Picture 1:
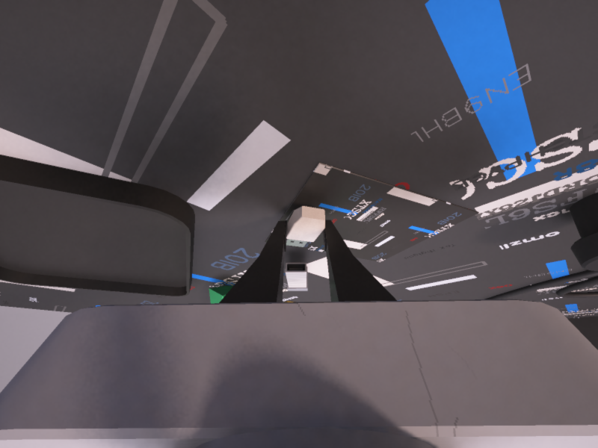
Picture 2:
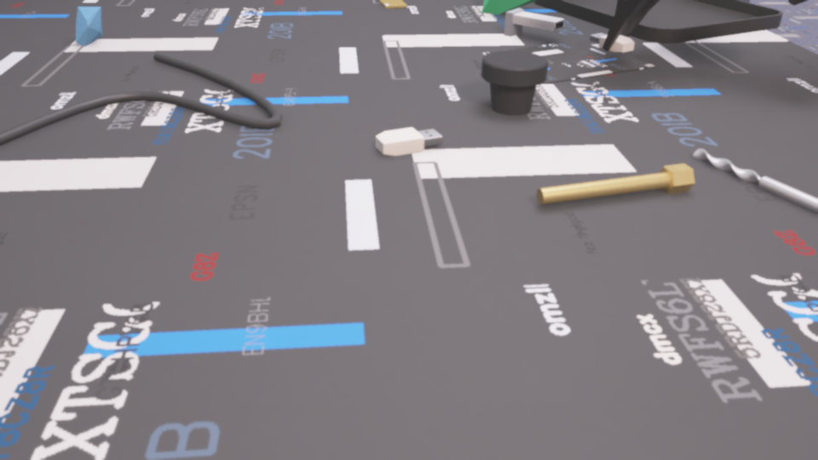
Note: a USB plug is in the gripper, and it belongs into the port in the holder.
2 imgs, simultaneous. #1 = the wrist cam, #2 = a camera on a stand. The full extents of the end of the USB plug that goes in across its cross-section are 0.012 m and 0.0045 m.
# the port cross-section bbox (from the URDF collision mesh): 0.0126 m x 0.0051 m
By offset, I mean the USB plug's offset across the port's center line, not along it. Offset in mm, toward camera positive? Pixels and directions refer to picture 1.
-3.9 mm
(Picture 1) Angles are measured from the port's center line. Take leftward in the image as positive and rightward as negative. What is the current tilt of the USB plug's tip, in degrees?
18°
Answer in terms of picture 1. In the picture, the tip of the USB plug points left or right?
left
